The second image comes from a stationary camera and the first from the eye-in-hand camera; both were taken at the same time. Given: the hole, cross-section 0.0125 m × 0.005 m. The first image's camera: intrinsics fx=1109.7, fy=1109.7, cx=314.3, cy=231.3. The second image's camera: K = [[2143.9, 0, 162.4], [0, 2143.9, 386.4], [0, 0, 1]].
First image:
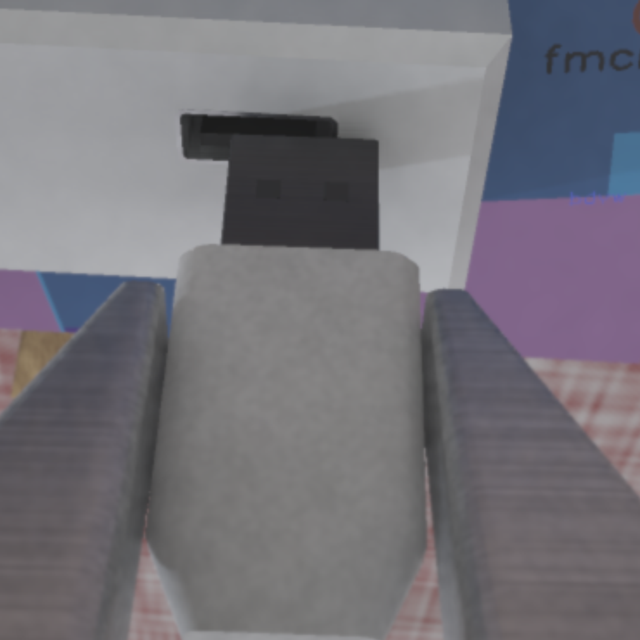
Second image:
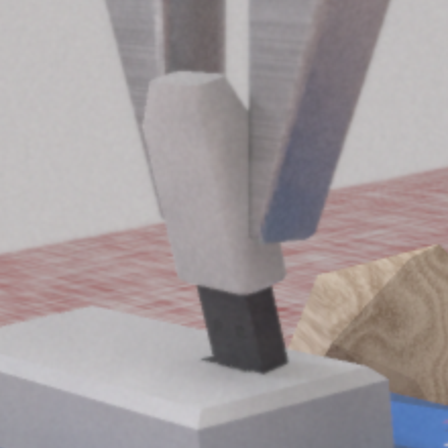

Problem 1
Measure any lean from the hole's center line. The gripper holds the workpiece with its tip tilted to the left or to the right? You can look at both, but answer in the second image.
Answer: The tip is tilted to the right.

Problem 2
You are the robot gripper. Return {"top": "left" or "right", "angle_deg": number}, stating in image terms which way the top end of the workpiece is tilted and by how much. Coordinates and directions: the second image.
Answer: {"top": "left", "angle_deg": 6.6}

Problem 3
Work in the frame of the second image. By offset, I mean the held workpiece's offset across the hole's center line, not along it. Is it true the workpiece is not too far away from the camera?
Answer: Yes

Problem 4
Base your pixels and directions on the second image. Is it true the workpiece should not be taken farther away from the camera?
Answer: No

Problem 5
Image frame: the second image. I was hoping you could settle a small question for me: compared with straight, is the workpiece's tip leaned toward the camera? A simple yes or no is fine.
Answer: No

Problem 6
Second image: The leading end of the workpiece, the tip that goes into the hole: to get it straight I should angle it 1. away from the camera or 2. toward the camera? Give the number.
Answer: 2

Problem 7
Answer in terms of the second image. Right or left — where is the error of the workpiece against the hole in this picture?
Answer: Right

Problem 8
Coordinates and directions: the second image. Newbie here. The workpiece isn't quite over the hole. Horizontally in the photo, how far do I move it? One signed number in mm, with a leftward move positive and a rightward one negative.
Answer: +1.7 mm

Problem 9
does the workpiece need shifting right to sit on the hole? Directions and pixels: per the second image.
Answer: no
